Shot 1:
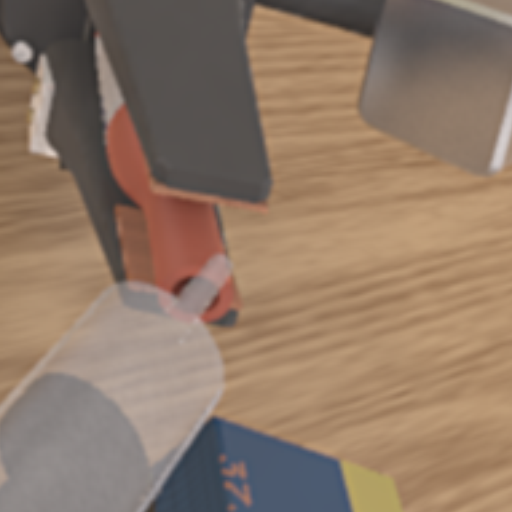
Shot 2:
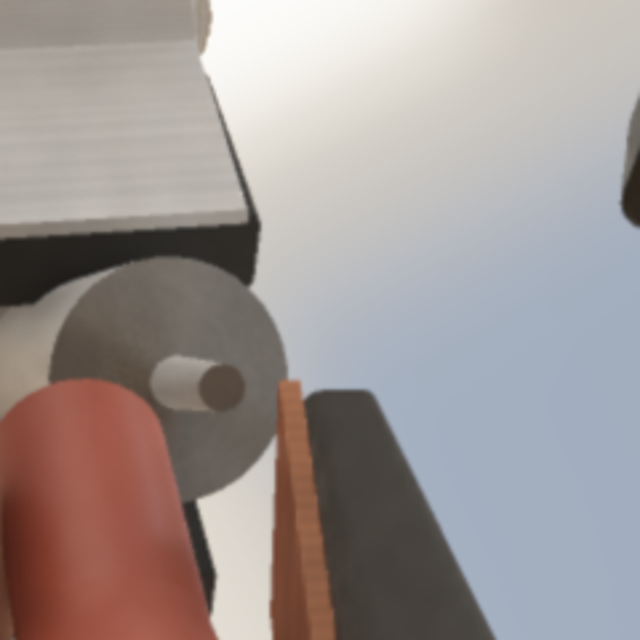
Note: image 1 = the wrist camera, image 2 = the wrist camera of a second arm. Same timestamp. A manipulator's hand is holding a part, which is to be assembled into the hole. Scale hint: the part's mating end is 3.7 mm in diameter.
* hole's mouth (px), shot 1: (195, 295)
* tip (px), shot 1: (222, 263)
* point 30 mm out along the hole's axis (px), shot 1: (231, 484)
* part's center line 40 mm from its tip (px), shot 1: (70, 456)
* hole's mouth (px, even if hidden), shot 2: (77, 452)
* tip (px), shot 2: (221, 387)
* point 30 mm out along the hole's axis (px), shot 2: (27, 204)
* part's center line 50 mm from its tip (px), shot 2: (112, 375)
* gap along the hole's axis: 3.7 mm
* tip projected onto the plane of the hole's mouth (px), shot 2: (232, 423)
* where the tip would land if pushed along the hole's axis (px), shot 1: (218, 244)

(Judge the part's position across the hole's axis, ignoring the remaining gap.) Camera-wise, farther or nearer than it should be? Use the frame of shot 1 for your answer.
Nearer

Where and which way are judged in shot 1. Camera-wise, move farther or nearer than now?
Farther

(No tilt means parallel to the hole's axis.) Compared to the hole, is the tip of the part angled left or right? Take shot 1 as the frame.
Right.

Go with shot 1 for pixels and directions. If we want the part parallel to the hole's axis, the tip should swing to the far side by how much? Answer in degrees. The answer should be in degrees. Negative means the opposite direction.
-12

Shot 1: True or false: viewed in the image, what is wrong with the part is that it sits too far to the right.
True

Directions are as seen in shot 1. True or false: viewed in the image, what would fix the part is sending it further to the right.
False

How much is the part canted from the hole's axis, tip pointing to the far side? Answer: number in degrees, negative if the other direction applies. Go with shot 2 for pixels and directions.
-32
